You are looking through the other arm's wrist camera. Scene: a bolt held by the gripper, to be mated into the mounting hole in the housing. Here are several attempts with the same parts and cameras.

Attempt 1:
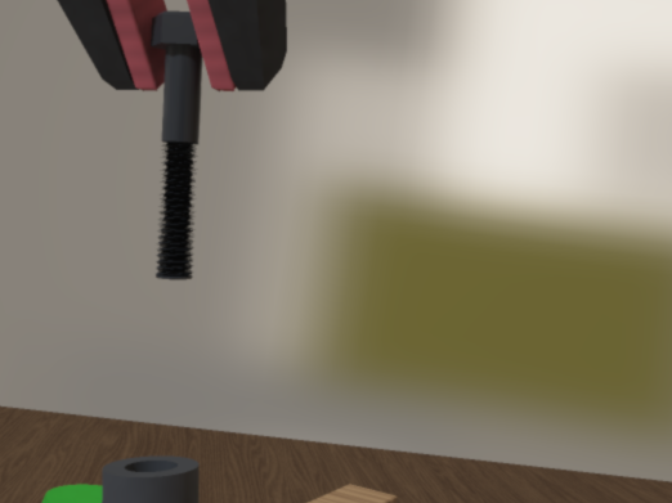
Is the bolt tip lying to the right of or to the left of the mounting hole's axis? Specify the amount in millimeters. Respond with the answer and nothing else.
Right, 1.6 mm

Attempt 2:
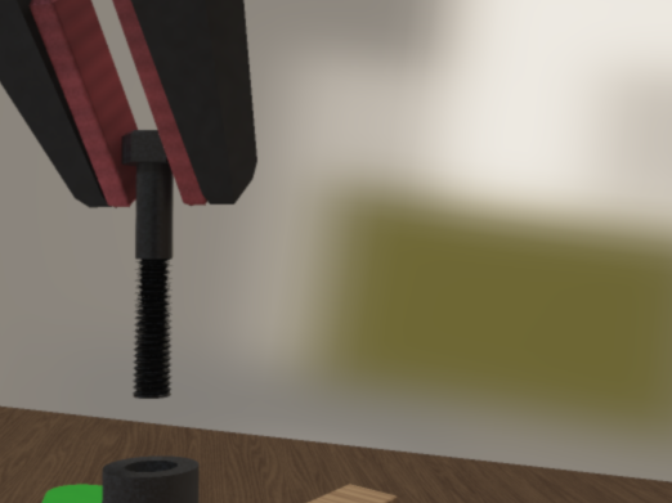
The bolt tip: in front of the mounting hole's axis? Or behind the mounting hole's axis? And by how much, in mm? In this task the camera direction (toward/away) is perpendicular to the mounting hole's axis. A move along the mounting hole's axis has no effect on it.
0.0 mm
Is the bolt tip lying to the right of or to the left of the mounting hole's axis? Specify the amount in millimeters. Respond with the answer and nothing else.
0.0 mm

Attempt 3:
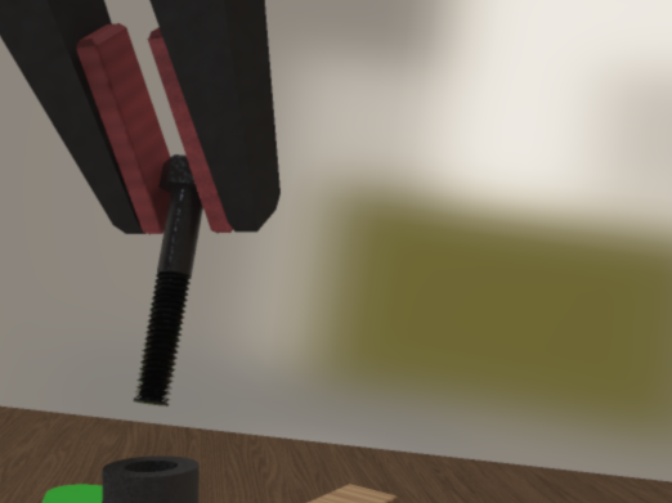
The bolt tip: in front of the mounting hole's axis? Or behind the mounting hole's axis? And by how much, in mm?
Behind, 2.8 mm
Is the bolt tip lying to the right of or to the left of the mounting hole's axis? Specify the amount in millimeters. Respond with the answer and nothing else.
Left, 0.1 mm

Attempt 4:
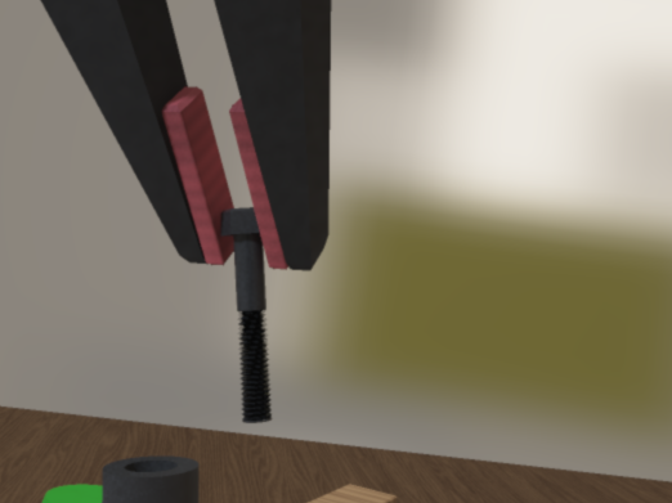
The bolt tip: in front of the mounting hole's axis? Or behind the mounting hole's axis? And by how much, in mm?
Behind, 16.9 mm
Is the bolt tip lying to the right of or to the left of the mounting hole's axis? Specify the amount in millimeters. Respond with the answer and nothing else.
Right, 9.0 mm

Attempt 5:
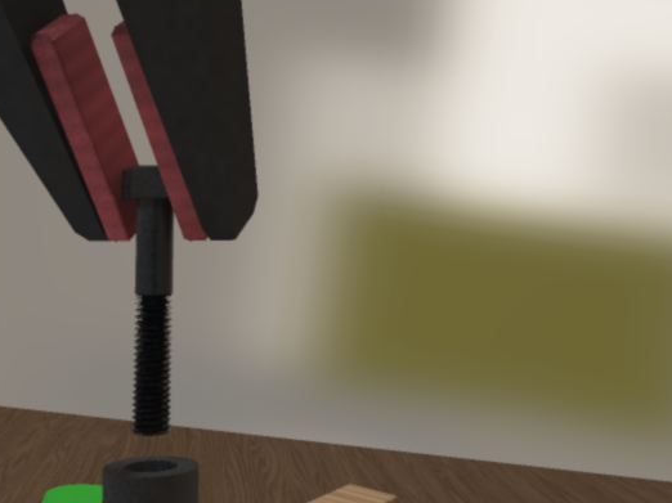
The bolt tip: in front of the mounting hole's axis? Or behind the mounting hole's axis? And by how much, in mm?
In front, 0.1 mm
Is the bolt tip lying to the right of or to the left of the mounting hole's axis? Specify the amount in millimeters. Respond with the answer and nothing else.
0.0 mm

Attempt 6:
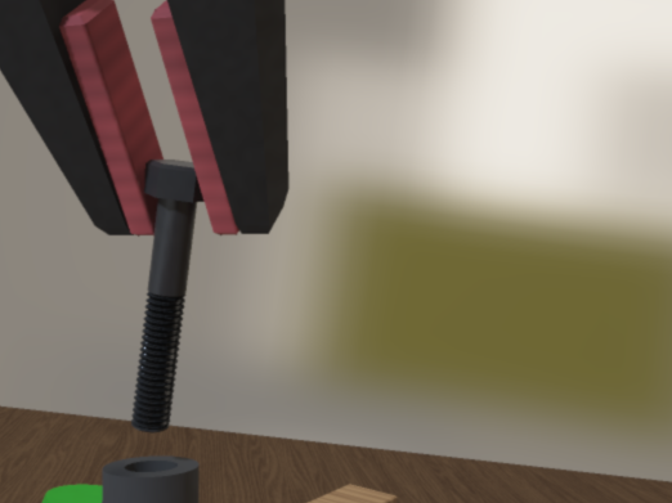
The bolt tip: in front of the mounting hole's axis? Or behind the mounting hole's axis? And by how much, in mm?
0.0 mm
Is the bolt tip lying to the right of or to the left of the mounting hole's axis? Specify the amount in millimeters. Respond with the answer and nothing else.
Left, 0.1 mm

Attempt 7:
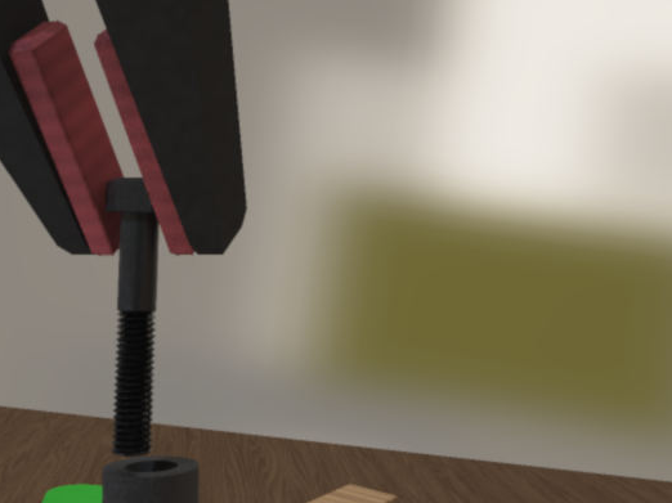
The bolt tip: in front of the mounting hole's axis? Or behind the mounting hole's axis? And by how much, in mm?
In front, 1.7 mm
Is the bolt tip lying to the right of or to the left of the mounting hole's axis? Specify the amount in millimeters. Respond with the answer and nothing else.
Left, 1.5 mm

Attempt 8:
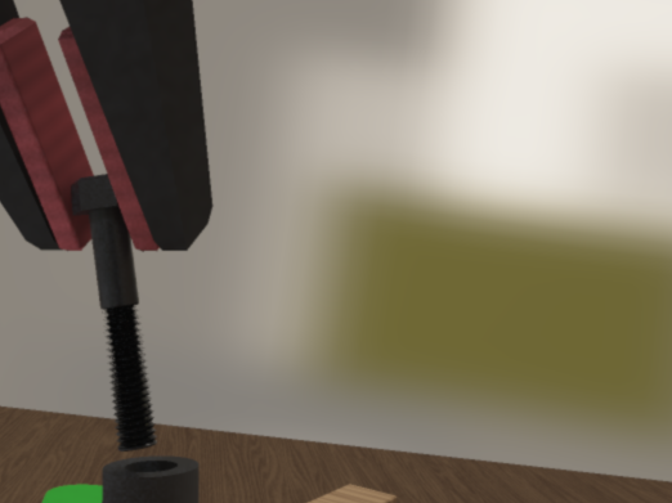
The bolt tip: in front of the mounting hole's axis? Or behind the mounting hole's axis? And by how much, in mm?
In front, 1.8 mm
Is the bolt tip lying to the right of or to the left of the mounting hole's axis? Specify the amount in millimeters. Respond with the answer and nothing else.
Left, 1.0 mm
